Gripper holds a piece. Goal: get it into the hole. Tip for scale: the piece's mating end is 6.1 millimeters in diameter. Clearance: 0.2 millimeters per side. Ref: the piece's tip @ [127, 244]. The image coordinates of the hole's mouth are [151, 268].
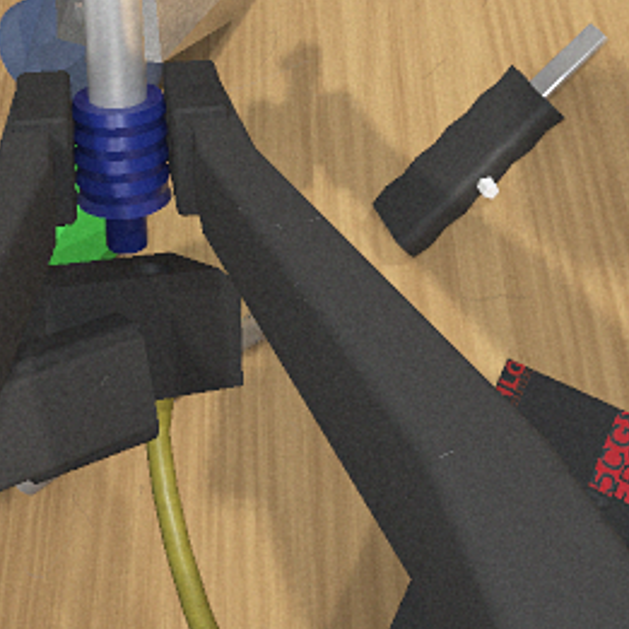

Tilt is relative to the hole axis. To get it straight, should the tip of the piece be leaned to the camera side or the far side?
Lean it 19.1° to the camera side.
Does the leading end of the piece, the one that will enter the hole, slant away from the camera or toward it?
away
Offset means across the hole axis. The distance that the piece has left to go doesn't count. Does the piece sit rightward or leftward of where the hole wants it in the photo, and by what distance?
Leftward, 3 mm
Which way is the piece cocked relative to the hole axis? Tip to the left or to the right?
right
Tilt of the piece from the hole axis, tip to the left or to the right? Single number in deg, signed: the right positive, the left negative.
2.2
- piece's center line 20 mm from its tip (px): [119, 114]
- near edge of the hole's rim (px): [152, 273]
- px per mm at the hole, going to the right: 6.9
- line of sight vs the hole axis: 79.1°
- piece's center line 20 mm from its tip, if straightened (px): [124, 103]
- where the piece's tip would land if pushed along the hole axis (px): [127, 269]
